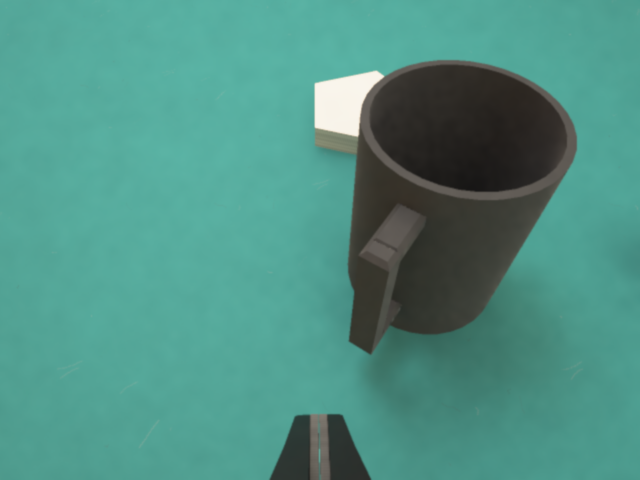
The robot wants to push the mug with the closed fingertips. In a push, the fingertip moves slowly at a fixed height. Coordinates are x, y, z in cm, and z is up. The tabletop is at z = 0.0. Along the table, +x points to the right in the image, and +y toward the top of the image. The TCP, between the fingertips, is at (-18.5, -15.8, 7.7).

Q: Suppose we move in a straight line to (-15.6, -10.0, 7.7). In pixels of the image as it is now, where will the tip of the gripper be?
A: (396, 259)

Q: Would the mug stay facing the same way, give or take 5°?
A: Yes
